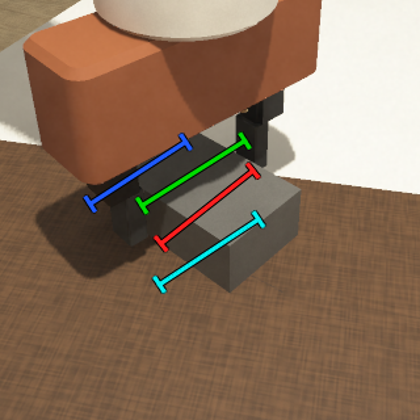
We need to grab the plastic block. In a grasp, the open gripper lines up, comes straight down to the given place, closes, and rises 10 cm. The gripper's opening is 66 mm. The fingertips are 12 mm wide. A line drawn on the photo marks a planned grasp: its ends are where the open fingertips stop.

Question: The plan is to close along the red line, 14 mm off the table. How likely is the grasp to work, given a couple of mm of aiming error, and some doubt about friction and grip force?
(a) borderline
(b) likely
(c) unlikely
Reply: b
